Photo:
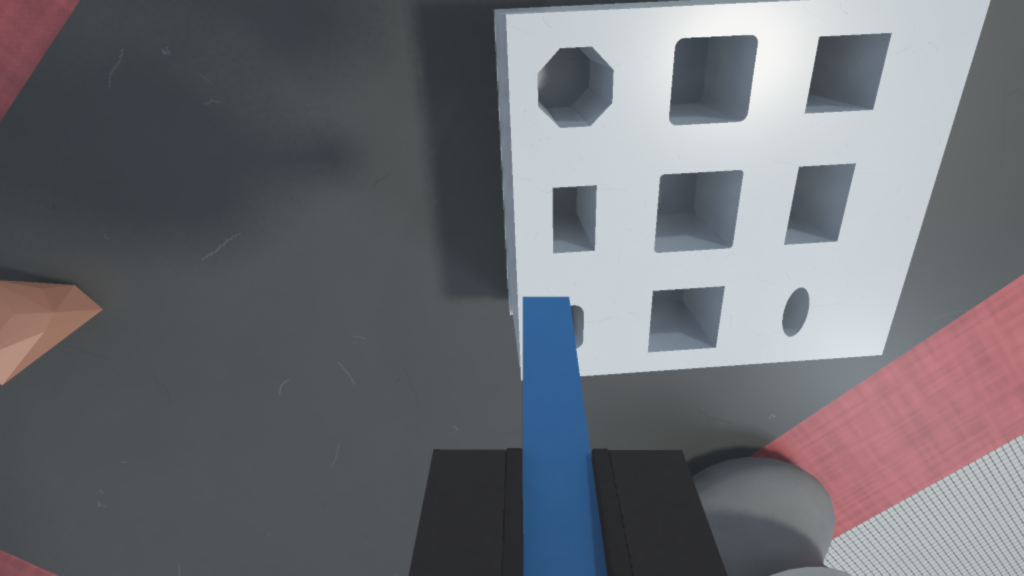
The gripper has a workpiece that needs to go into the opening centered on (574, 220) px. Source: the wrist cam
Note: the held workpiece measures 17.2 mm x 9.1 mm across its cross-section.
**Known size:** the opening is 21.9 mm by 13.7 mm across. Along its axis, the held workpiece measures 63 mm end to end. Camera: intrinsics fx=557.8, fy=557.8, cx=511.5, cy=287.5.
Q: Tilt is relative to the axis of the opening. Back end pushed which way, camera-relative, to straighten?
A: Toward the camera.

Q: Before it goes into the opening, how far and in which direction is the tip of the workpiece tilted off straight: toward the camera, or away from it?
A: 3° toward the camera

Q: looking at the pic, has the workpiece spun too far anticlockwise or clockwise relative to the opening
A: clockwise

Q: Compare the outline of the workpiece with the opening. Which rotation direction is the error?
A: Clockwise

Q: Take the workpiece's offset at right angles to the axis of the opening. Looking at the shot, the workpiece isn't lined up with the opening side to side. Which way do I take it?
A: Right

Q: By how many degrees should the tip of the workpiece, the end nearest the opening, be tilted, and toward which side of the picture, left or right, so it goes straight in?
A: 6° to the left

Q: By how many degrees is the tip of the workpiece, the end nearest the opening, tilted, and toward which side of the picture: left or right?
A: 6° to the right

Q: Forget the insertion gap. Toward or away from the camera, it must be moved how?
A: Away from the camera
